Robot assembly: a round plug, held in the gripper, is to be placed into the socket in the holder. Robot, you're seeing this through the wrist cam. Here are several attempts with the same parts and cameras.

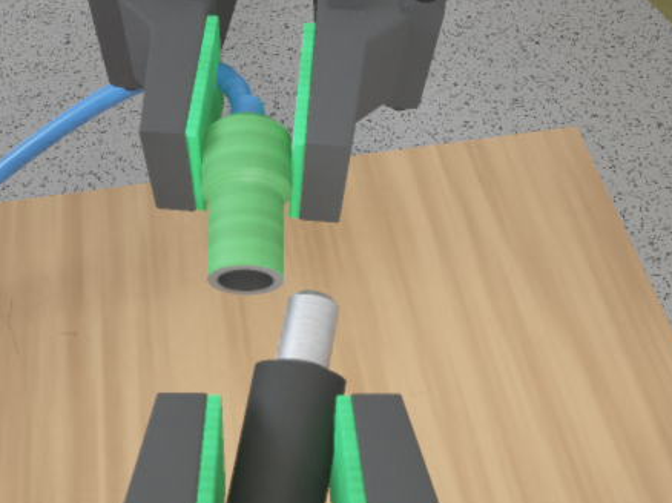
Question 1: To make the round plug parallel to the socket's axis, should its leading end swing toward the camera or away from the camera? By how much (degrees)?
Away, 0.2°

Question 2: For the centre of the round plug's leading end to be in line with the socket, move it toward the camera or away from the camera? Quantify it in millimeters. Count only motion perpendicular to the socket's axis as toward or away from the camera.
Toward, 1.5 mm

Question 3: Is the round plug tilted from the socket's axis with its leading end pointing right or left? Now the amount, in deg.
Right, 11.0°

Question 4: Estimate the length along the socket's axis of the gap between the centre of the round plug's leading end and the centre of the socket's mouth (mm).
2.6 mm

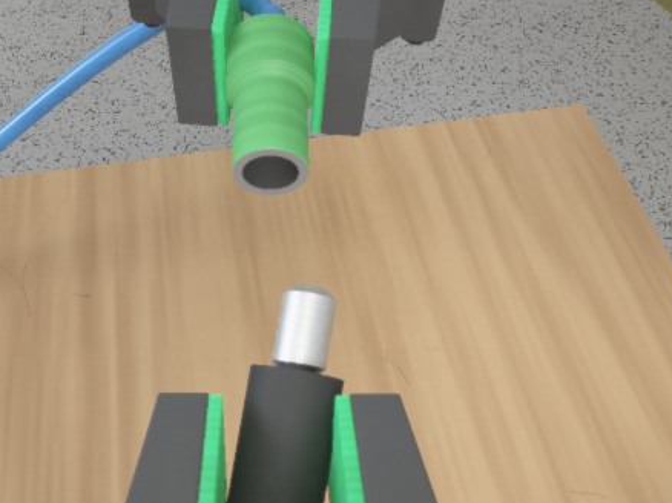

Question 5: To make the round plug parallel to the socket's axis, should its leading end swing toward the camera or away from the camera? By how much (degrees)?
Away, 14.9°

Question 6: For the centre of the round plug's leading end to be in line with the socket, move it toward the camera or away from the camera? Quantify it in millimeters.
Toward, 3.7 mm

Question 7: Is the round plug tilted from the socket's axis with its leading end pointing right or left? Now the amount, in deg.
Right, 10.3°

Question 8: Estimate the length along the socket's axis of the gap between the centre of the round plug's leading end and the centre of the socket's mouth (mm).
20.5 mm
